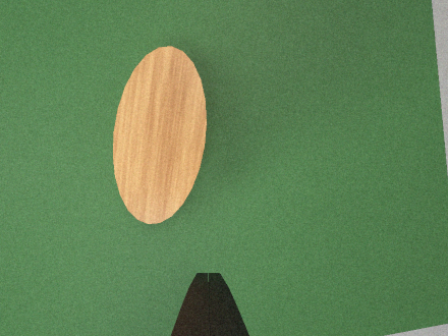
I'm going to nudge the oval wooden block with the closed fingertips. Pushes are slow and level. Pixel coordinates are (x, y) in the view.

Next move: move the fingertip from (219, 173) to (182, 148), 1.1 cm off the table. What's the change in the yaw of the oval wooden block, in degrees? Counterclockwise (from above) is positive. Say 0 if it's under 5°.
0
